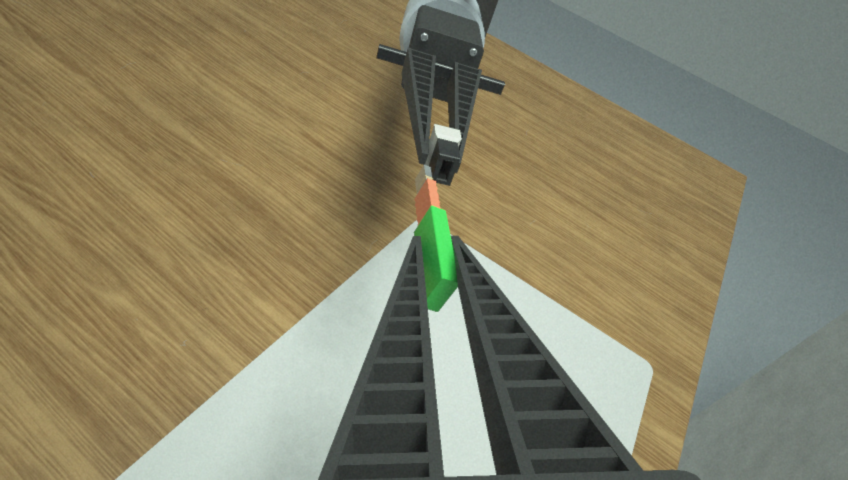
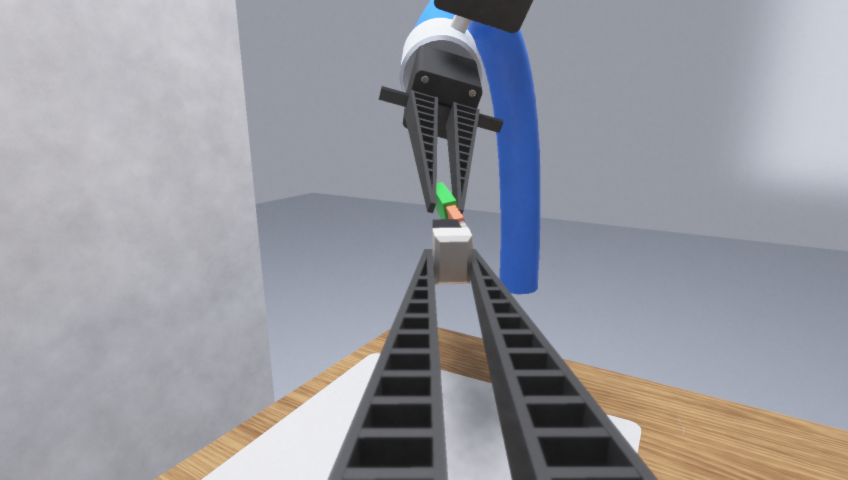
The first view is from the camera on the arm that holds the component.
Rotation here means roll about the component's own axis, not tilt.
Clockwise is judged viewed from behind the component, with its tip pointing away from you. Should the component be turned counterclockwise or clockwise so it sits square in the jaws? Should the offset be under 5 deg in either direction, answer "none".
Counterclockwise
